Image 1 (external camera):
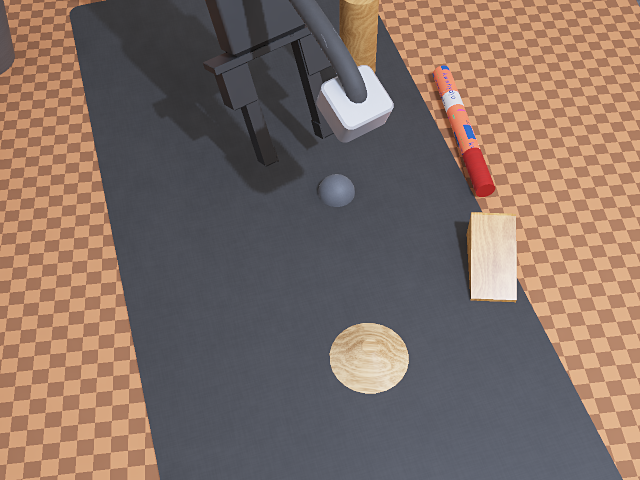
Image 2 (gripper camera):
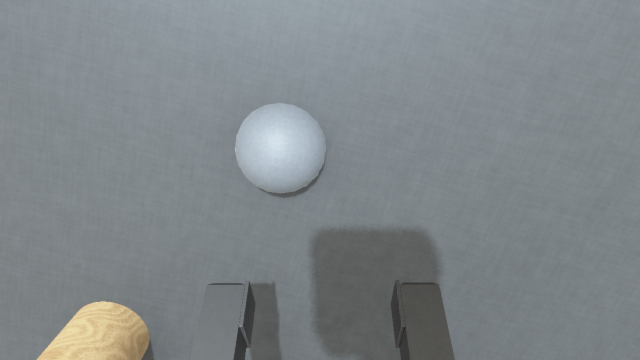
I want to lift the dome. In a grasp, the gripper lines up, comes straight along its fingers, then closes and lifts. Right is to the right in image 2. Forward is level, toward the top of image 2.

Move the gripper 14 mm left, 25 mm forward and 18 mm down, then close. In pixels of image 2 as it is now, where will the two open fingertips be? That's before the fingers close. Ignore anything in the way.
(213, 192) and (345, 191)

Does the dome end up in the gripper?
No

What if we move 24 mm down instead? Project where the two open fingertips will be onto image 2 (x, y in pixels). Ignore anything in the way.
(264, 250) and (383, 250)

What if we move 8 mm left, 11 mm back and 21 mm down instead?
(241, 282) and (359, 282)
